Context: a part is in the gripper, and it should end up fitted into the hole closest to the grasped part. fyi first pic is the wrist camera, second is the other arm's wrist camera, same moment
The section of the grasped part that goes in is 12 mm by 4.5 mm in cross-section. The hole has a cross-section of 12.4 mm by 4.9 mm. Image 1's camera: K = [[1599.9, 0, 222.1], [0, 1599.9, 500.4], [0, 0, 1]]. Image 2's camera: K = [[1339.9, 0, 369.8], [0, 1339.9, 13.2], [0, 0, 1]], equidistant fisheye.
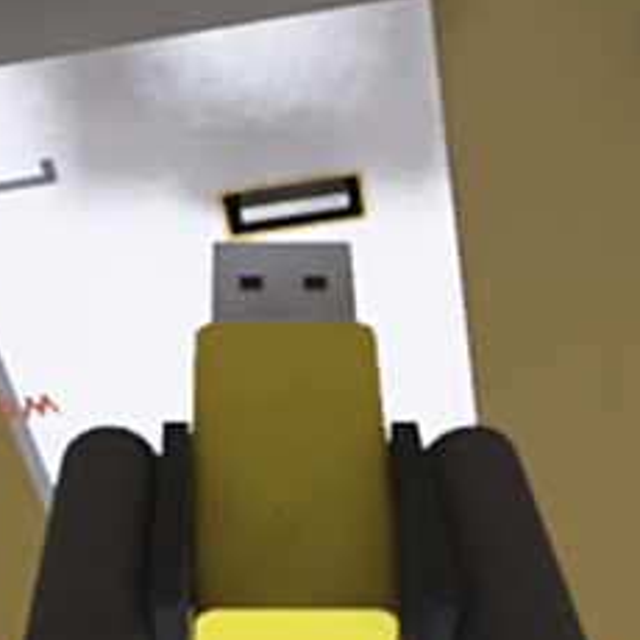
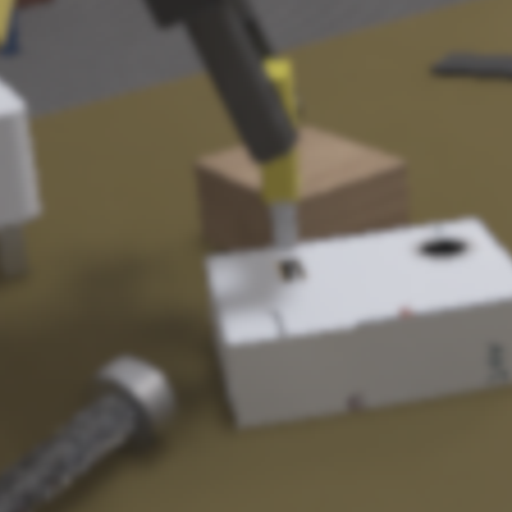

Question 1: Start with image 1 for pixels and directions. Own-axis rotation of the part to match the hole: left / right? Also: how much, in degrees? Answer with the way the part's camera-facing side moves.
Left, 10.9°

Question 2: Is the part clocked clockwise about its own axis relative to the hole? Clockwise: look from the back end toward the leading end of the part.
Yes

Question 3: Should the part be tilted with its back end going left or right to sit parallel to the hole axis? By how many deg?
0.0°
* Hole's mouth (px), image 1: (293,205)
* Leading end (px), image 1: (280,259)
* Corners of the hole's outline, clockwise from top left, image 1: (220,194), (358,172), (365,216), (230,237)
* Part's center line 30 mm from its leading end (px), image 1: (290,523)
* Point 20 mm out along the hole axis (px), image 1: (300,358)
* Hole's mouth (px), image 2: (291,270)
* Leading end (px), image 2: (286,240)
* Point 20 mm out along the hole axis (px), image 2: (284,190)
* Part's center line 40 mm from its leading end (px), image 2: (271,74)
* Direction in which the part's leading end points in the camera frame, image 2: [0.06, 0.97, 0.23]
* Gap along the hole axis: 8.1 mm
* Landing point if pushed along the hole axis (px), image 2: (289,272)
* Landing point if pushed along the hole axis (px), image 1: (278,201)
